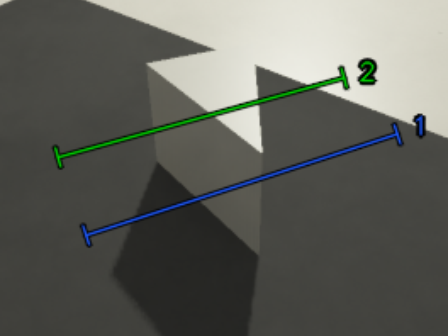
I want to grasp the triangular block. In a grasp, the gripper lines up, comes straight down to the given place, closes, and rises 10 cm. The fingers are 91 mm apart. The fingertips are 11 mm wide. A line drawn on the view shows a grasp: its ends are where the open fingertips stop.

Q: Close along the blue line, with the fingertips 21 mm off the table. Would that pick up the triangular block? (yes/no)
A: yes
